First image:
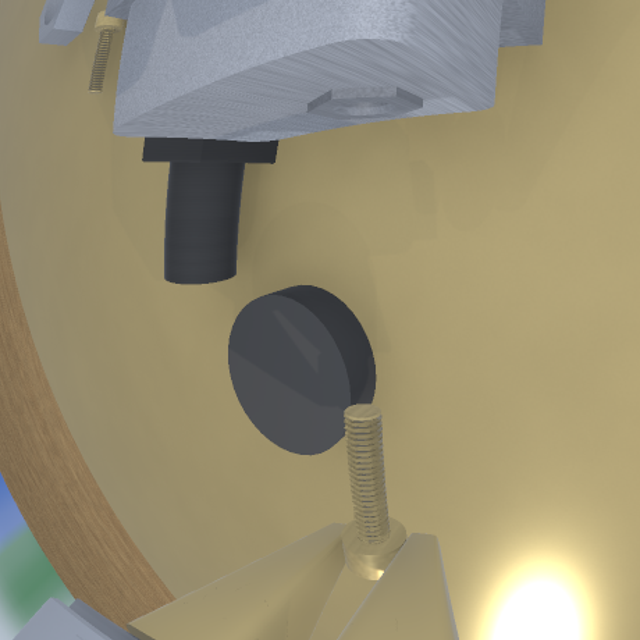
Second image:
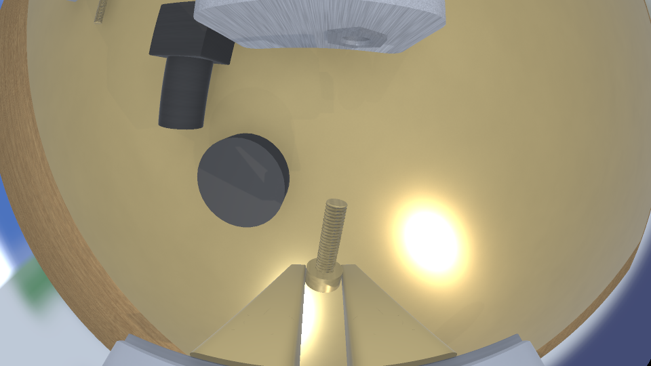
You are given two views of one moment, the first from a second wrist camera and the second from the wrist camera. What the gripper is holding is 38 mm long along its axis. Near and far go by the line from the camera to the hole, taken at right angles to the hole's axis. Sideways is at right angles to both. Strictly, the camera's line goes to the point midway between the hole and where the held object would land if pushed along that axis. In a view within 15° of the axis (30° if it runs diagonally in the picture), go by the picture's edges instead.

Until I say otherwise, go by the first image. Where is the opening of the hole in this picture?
[364, 109]

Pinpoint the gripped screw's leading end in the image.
[362, 410]

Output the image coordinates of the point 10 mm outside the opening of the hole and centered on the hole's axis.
[362, 163]

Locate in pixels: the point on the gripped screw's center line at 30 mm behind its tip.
[373, 535]

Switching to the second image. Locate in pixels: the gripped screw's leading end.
[337, 202]

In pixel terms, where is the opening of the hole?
[356, 41]

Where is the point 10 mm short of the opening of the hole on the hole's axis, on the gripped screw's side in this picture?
[354, 69]

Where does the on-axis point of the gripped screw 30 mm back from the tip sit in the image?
[324, 268]

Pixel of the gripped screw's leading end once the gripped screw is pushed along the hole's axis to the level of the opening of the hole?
[346, 39]

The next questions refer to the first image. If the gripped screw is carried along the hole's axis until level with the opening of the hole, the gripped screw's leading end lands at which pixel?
[346, 110]

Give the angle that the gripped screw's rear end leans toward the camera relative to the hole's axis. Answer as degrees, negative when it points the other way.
-0.1

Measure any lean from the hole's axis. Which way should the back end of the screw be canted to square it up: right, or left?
It should be canted right.

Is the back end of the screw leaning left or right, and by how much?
Left, 6.7°

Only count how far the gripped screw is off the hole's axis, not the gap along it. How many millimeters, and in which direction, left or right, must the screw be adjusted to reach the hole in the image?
3.3 mm, right

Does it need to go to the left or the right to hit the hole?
right
